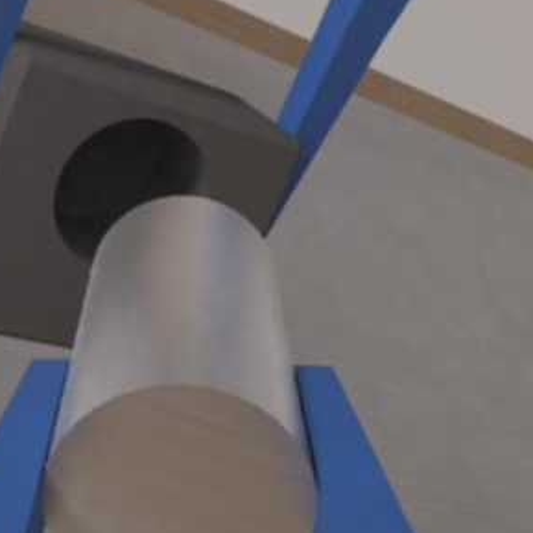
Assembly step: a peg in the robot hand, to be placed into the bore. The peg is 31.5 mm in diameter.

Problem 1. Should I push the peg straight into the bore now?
Not yet. Tilt the peg's rear end 22° to the right and 4° toward the bottom of the picture, pivoting on its tip. Move the peg 1 mm to the right and 4 mm toward the top of the picture. Then push it straight in.
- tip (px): (183, 282)
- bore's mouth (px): (133, 196)
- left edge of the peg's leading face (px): (91, 283)
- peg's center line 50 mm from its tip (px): (180, 442)
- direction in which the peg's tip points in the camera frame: [0.04, -0.34, 0.94]
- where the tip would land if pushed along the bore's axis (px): (126, 214)
